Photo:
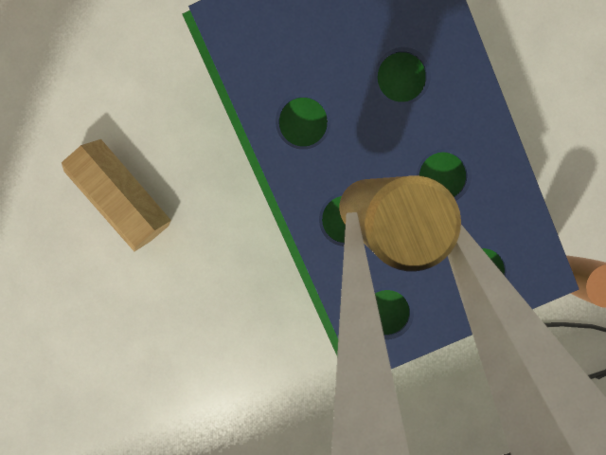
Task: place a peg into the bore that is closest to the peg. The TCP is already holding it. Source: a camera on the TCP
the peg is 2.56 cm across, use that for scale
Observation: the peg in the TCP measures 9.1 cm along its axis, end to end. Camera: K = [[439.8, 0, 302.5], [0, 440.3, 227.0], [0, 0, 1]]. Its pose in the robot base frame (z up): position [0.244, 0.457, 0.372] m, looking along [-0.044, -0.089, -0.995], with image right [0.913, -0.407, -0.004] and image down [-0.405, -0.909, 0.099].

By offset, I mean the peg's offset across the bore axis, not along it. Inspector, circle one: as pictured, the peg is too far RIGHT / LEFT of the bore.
Right

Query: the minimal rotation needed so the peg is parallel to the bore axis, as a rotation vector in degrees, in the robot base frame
[0, 0, 0]

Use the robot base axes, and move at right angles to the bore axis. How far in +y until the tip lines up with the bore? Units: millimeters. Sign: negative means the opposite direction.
-6.4

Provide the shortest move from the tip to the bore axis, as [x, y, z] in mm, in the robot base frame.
[-8.8, -6.4, 0.0]

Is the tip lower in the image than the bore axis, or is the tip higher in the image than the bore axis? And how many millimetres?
higher, 9.4 mm

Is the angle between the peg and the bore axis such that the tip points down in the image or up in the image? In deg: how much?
0°

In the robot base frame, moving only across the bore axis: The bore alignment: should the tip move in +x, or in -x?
-x
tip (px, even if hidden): (366, 206)
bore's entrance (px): (346, 219)
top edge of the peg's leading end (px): (366, 183)
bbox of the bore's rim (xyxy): [322, 195, 370, 243]
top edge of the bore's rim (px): (346, 195)
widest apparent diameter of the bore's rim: 48 px
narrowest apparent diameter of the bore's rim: 47 px
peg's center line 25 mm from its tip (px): (374, 210)
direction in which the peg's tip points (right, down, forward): [0.00, -0.10, 1.00]

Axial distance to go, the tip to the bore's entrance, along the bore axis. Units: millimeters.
Unclear when looking along the axis: roughly 26 to 52 mm. A look from the side would help.
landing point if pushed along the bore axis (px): (355, 202)
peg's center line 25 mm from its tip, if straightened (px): (374, 210)
